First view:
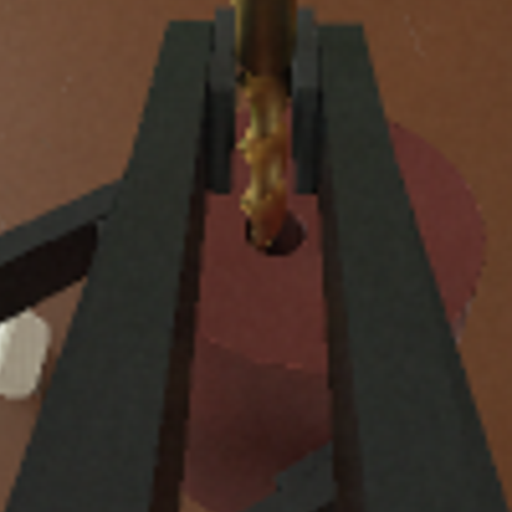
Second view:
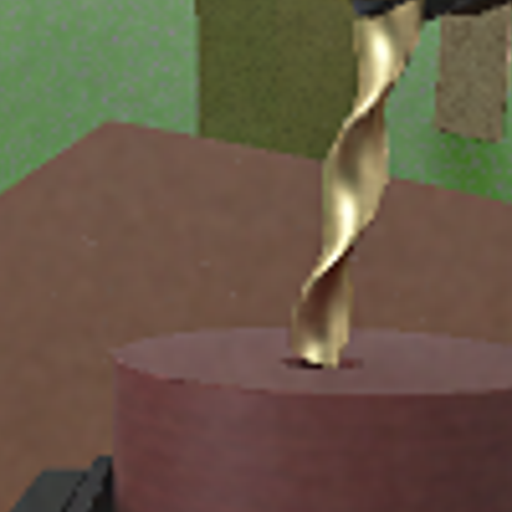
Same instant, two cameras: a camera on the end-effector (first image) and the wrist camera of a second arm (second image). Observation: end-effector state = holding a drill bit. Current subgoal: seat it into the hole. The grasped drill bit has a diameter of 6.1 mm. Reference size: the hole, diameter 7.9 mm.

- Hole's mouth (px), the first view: (275, 231)
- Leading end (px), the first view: (262, 228)
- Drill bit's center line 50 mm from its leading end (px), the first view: (265, 19)
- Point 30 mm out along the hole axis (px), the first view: (291, 70)
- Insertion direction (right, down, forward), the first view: [-0.05, 0.79, 0.62]
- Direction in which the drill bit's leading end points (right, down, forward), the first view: [0.00, 0.60, 0.80]
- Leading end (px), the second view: (313, 355)
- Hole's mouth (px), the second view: (321, 362)
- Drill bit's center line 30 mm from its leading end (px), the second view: (381, 58)
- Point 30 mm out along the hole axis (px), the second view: (329, 62)
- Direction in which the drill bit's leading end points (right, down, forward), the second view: [-0.21, 0.91, 0.36]
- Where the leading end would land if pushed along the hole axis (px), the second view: (313, 364)
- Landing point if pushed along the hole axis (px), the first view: (262, 232)
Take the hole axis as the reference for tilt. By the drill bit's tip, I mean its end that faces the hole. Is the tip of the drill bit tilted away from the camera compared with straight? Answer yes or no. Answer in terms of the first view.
yes
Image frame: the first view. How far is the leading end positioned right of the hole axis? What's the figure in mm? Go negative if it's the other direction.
-2
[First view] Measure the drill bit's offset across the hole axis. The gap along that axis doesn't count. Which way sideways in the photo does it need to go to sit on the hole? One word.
right
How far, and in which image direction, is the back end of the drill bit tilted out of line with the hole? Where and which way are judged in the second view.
10.7° to the right
